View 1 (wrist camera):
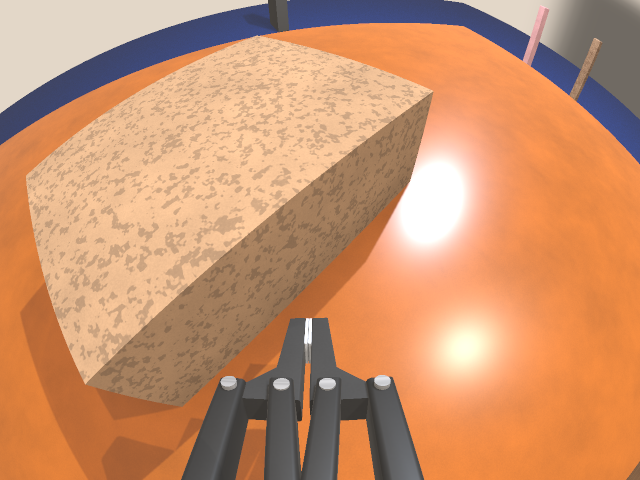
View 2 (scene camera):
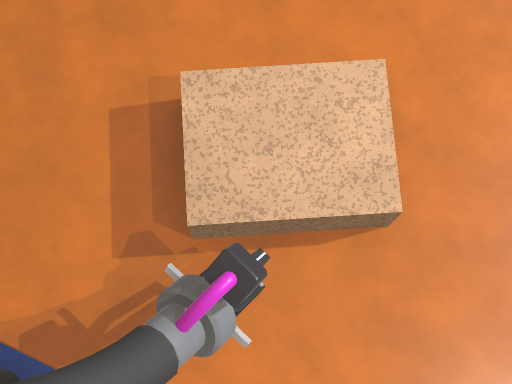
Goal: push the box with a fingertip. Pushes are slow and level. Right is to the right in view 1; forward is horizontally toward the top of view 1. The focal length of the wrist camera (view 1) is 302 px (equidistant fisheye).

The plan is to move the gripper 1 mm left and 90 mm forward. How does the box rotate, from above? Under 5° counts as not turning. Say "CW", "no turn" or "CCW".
CCW
